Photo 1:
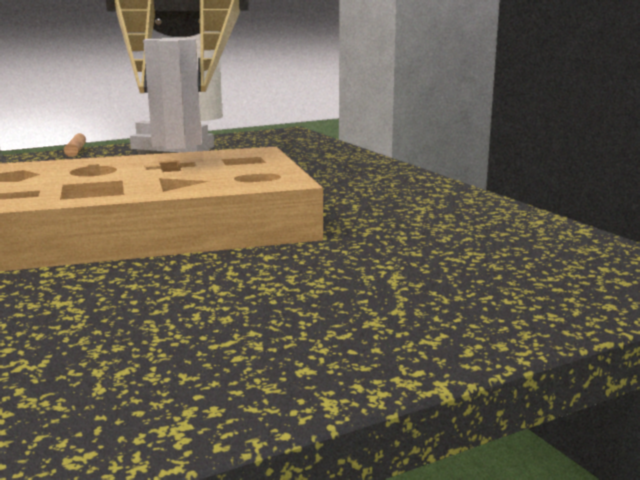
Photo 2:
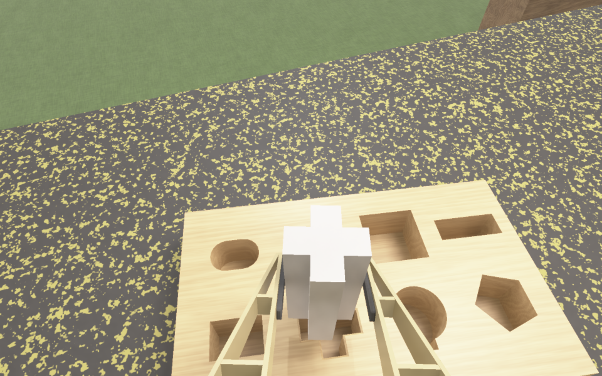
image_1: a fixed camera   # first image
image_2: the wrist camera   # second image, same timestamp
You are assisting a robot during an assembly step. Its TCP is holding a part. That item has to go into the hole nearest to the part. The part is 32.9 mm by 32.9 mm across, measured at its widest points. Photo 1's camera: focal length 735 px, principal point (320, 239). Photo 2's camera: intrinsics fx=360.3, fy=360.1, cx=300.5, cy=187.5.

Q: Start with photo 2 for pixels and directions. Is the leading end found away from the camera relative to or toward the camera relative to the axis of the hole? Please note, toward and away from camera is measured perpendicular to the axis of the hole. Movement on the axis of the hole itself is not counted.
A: away

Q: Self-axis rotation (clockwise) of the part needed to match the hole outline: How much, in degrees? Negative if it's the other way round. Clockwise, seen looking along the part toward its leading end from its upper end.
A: -9

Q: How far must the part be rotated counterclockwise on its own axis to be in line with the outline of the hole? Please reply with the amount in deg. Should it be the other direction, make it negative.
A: +9
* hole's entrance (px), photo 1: (170, 165)
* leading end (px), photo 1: (177, 143)
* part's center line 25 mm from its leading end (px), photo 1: (174, 107)
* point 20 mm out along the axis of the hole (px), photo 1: (168, 137)
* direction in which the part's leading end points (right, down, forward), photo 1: [0.00, 0.95, 0.32]
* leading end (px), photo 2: (319, 307)
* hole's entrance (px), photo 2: (329, 324)
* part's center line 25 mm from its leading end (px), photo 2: (321, 288)
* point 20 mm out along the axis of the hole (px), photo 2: (331, 311)
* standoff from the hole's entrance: 16.0 mm
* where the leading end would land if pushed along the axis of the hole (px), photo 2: (318, 317)
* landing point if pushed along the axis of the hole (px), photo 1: (178, 166)
